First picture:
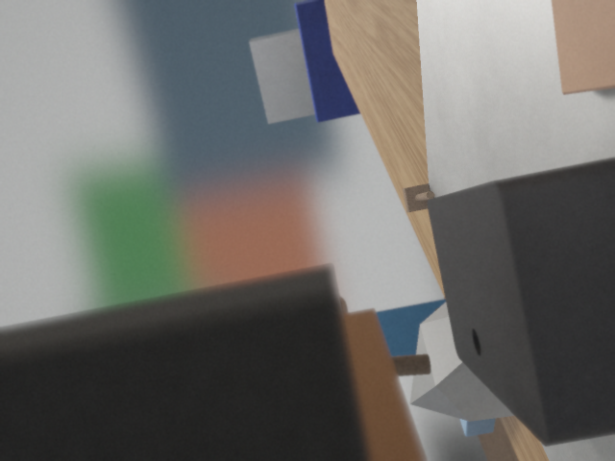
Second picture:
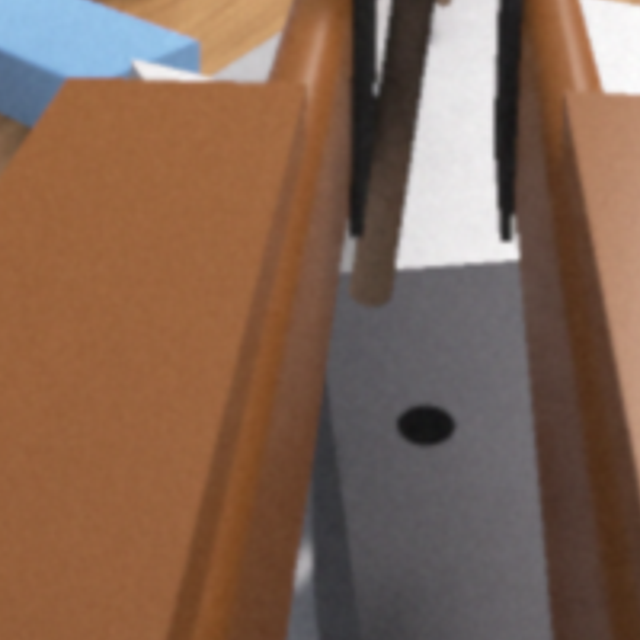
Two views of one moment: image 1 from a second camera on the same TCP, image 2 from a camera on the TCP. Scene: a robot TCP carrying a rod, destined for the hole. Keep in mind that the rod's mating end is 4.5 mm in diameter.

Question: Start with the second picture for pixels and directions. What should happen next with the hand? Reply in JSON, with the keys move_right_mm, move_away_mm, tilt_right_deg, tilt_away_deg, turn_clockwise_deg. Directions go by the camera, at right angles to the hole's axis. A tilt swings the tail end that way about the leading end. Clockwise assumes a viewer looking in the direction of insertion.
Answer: {"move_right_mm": 5.9, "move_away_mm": -6.9, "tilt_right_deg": -7, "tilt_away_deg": 0, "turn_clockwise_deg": 0}
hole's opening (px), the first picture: [476, 342]
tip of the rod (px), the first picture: [429, 363]
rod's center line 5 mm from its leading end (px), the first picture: [406, 365]
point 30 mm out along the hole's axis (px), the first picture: [335, 368]
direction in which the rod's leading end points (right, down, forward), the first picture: [1.00, -0.08, -0.03]
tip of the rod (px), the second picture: [370, 294]
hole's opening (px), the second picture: [426, 425]
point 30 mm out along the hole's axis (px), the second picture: [434, 144]
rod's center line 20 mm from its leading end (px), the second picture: [396, 115]
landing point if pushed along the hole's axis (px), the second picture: [368, 377]
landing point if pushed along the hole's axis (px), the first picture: [471, 356]
